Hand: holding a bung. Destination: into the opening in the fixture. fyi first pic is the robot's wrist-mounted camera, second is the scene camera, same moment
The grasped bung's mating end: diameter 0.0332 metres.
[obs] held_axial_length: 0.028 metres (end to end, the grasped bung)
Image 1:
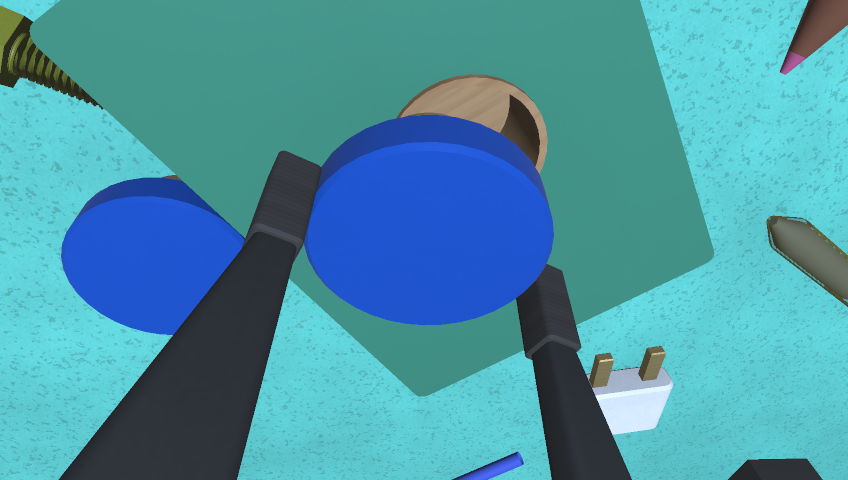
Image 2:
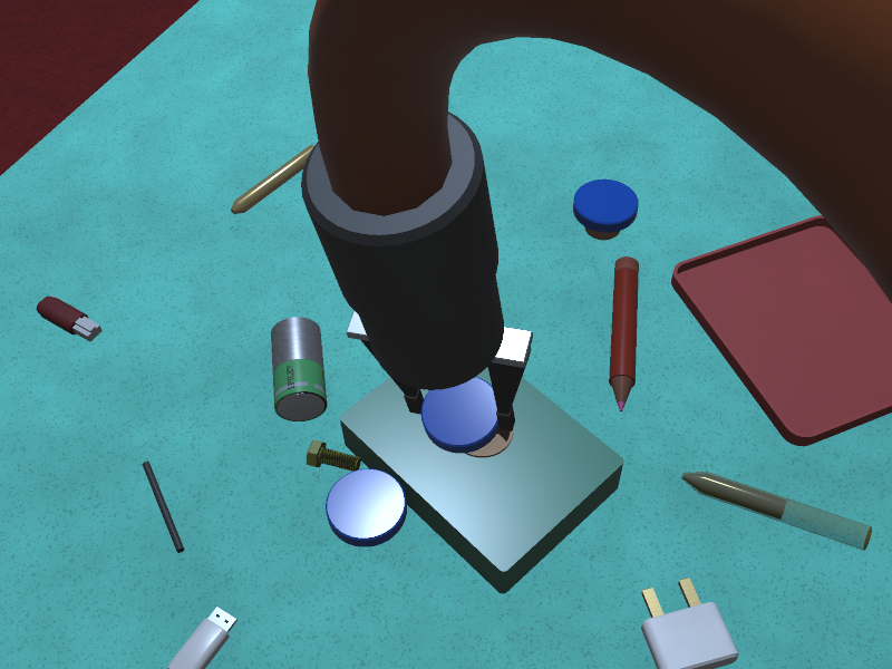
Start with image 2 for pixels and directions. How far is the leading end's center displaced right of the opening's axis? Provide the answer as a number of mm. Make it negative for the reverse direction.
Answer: -9.3
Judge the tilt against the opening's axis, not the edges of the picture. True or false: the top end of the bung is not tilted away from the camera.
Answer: True
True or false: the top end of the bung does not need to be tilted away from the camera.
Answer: False
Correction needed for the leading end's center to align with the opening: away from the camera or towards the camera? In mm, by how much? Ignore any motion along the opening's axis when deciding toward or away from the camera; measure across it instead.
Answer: Away, 2.1 mm
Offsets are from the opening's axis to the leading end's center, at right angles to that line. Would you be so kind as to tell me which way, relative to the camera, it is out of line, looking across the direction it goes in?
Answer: Toward the camera
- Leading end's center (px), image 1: [428, 164]
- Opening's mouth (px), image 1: [467, 157]
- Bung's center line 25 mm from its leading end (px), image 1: [428, 241]
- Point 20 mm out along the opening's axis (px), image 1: [487, 206]
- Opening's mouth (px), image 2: [482, 429]
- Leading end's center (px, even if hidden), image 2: [466, 430]
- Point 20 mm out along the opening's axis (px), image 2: [482, 410]
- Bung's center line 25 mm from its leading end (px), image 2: [461, 411]
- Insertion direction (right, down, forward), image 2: [0.03, 0.62, 0.79]
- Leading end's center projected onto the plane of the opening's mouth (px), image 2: [466, 432]
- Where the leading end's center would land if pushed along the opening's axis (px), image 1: [426, 159]
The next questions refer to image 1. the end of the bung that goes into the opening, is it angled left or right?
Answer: right
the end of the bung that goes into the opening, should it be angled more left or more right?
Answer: left
